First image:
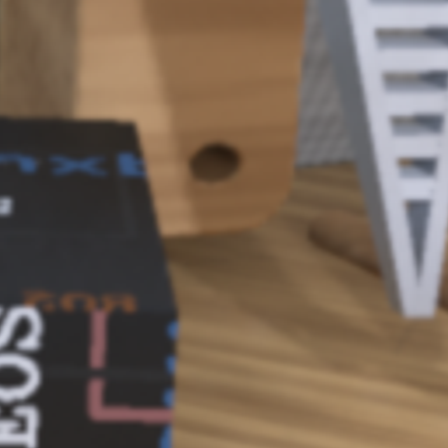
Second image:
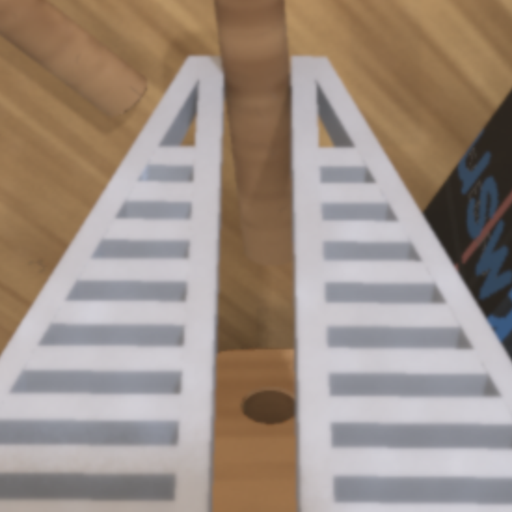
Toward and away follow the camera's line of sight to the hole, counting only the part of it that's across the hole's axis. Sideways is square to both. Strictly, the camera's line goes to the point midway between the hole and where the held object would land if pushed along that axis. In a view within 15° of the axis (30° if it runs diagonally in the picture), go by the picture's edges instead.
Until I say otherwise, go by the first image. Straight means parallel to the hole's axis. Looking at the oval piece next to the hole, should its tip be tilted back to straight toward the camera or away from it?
Its tip should be tilted back away from the camera.
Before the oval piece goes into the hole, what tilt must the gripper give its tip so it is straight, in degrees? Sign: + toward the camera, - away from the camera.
-4°
